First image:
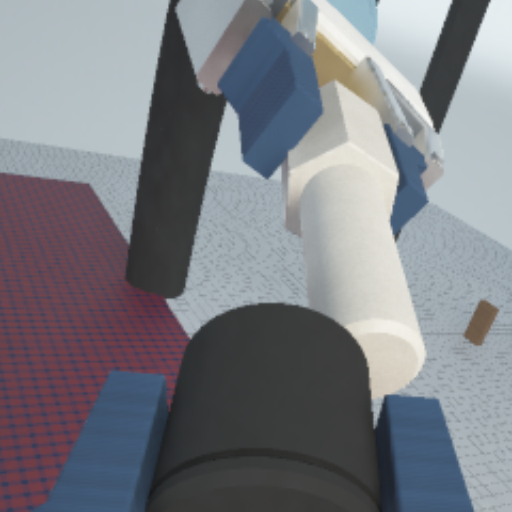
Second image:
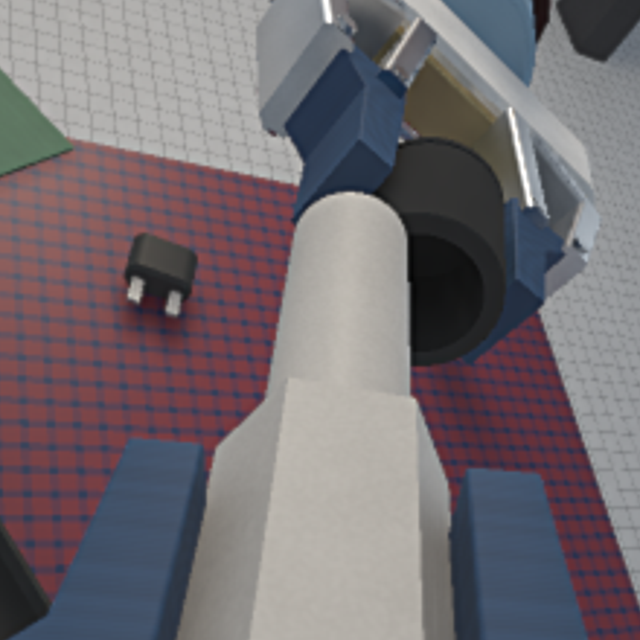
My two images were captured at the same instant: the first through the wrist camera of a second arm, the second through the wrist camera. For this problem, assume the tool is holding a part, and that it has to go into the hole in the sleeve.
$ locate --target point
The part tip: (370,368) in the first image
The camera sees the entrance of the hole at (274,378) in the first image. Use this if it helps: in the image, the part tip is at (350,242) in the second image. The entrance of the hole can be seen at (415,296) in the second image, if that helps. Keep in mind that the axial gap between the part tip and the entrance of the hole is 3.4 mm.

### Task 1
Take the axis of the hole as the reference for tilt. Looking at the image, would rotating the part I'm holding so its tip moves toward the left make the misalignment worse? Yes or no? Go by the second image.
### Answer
Yes
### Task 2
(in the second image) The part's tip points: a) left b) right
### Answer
a
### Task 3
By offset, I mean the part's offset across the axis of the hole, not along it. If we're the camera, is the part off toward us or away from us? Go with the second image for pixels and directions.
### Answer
toward us
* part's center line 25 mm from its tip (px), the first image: (355,285)
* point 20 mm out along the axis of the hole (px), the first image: (279,312)
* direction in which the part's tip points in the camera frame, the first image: [0.02, 0.75, -0.66]
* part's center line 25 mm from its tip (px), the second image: (344,320)
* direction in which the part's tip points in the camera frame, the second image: [0.06, -0.72, 0.69]
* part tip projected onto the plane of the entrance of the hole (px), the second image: (352,234)
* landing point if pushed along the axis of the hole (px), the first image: (371,380)
